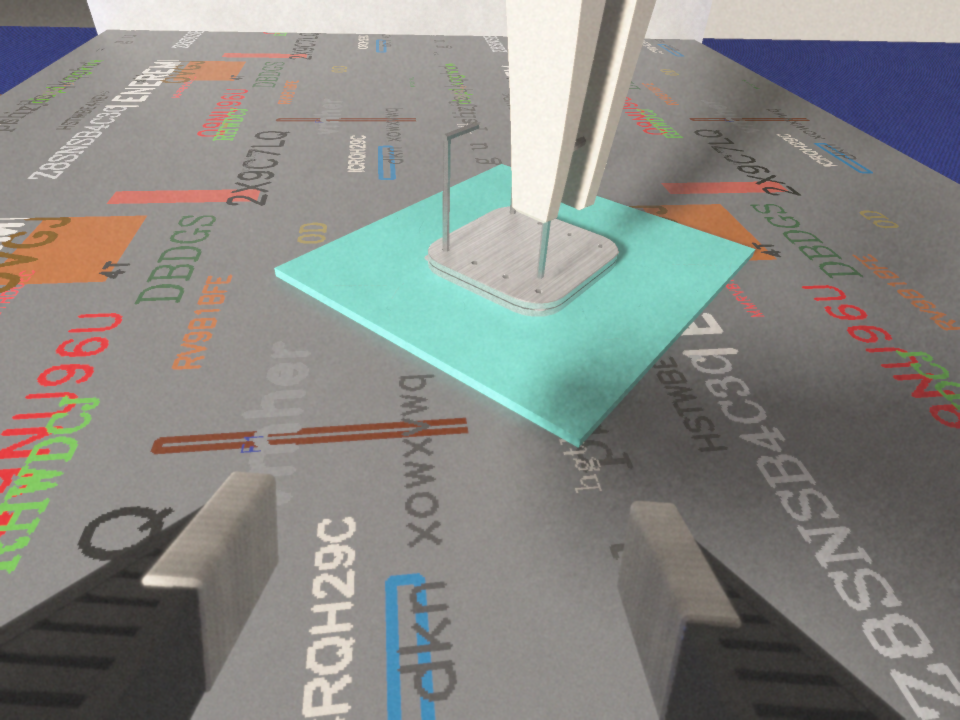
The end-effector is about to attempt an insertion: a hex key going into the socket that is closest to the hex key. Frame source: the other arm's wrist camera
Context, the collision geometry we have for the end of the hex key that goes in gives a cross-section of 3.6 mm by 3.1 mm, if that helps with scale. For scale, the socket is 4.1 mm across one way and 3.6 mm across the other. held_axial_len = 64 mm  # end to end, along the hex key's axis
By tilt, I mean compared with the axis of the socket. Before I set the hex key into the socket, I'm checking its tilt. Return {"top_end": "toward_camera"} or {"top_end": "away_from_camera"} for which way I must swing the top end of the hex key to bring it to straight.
{"top_end": "away_from_camera"}
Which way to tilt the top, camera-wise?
Away from the camera.
